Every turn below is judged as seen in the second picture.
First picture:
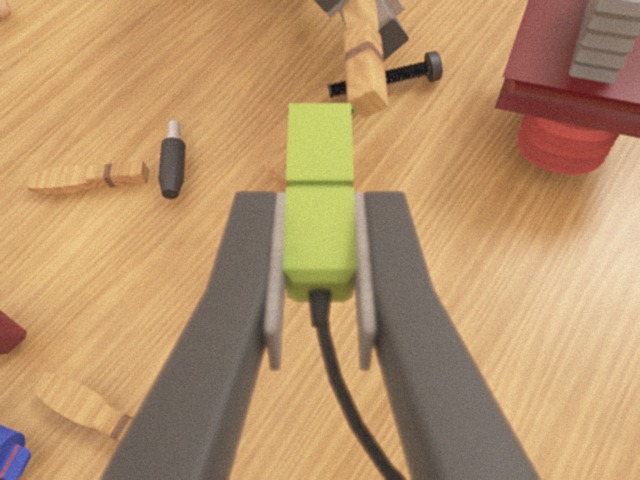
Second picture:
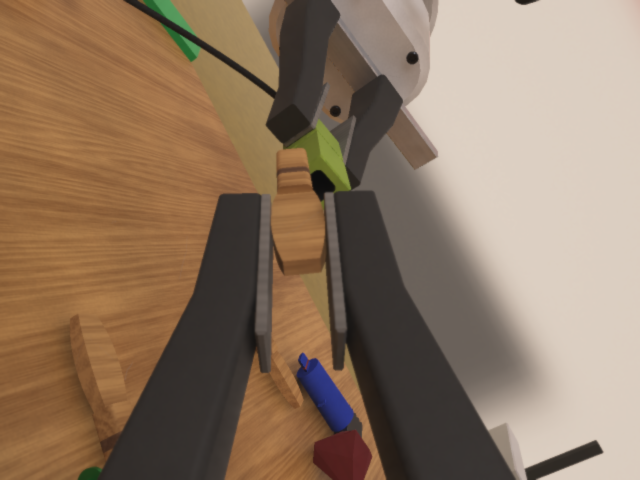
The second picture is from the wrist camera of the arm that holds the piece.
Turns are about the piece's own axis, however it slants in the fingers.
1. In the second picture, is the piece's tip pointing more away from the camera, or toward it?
away
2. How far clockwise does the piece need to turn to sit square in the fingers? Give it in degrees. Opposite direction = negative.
3.5
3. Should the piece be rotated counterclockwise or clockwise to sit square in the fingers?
clockwise
